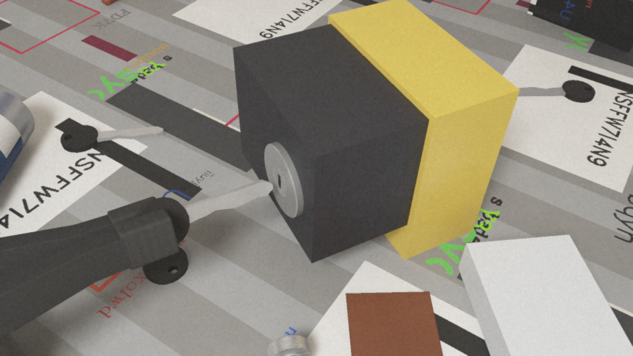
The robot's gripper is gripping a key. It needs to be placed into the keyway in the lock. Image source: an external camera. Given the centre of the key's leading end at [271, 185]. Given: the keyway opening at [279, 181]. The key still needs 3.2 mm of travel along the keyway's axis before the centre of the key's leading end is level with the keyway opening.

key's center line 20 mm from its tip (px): [220, 203]
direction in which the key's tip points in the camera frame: [0.86, -0.31, 0.40]
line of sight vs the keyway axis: 73.6°
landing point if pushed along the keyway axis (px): [279, 182]
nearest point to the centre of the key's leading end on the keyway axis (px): [271, 184]

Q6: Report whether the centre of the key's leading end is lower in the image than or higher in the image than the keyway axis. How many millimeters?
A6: 0 mm

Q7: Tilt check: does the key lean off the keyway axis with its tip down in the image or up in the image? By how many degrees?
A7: 0.6° up

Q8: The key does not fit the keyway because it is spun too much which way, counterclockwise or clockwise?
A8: counterclockwise

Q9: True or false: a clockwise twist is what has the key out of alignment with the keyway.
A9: False
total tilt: 3.8°
